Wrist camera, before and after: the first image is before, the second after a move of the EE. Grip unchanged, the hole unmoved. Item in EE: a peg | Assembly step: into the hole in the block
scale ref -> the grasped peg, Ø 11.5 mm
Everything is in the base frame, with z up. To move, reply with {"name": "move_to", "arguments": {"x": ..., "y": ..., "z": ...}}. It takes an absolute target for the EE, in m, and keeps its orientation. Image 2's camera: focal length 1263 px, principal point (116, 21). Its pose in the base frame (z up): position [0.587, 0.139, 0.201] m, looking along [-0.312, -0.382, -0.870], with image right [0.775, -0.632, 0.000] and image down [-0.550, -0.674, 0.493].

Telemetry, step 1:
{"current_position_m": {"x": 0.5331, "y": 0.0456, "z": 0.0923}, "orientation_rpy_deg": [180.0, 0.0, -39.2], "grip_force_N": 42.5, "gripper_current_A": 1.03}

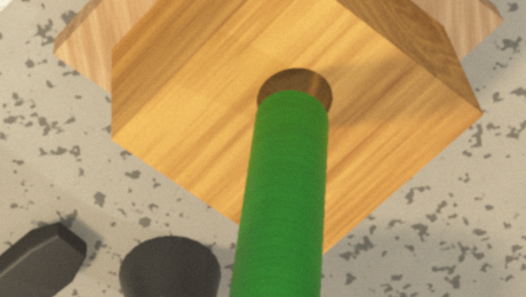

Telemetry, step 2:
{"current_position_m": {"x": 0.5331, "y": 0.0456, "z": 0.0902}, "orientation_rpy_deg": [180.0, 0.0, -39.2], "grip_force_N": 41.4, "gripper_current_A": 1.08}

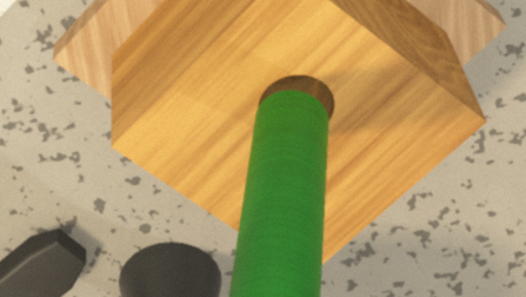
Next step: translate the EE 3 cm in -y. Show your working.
Now at {"x": 0.5331, "y": 0.0456, "z": 0.0902}
Move by {"x": 0.0000, "y": -0.0300, "z": 0.0000}
x: 0.5331 + 0.0000 = 0.5331
y: 0.0456 - 0.0300 = 0.0156
z: 0.0902 + 0.0000 = 0.0902
So: {"name": "move_to", "arguments": {"x": 0.5331, "y": 0.0156, "z": 0.0902}}
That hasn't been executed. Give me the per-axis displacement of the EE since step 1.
{"x": 0.0000, "y": 0.0000, "z": -0.0021}
